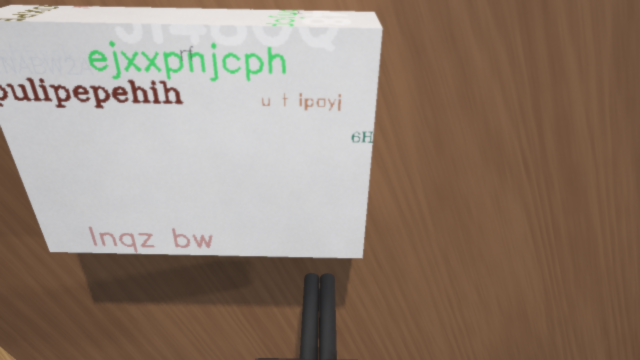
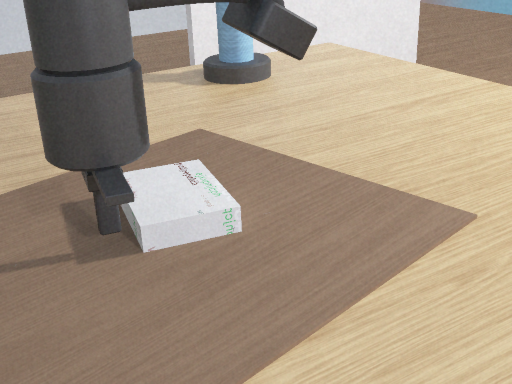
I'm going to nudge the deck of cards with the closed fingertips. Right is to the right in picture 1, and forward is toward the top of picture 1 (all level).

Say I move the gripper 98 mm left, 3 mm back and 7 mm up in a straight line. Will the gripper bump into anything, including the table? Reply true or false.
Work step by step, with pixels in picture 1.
Path of the gripper's tip: (319, 285) to (24, 306)
Height above the table: 14 mm to 21 mm
Nothing is in the way.
Answer: false
